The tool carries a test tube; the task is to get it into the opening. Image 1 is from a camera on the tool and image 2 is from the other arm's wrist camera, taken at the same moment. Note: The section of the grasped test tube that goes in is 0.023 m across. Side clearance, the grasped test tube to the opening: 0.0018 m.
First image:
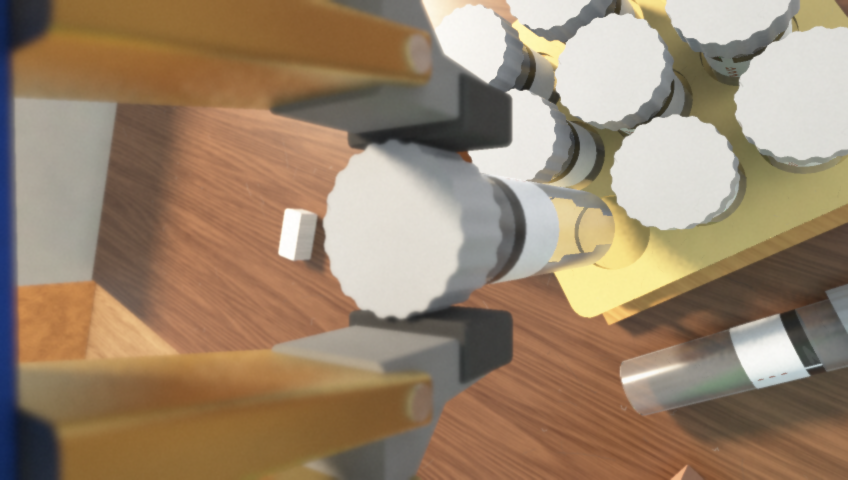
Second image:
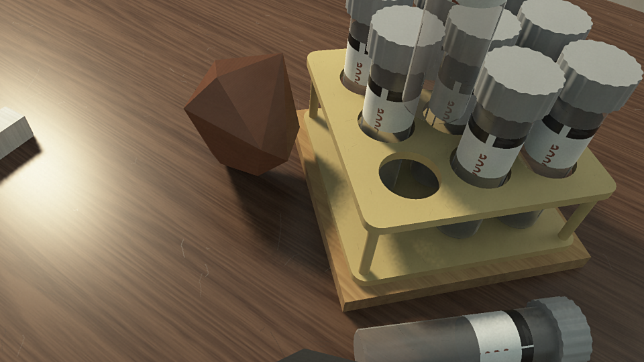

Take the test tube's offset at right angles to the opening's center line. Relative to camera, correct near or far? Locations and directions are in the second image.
Near
